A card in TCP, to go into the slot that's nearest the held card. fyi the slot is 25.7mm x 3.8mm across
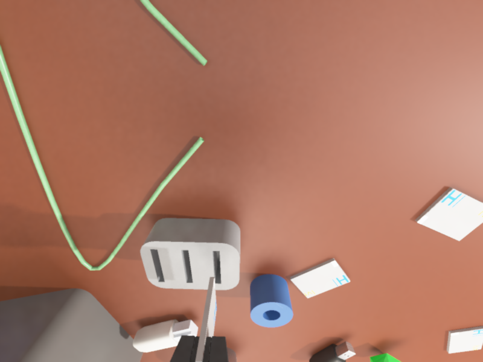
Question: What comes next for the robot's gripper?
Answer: It's lined up and straight, so slide it straight in.
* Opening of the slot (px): (217, 268)
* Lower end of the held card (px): (213, 293)
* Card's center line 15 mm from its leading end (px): (208, 326)
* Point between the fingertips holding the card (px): (205, 351)
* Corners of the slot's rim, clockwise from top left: (212, 250), (219, 251), (221, 283), (214, 283)
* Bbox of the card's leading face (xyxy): [209, 276, 216, 308]
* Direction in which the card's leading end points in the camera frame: [0.03, -0.47, 0.88]
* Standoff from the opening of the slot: 14.4 mm
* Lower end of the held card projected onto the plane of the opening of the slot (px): (217, 268)
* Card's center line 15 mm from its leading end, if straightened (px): (208, 326)
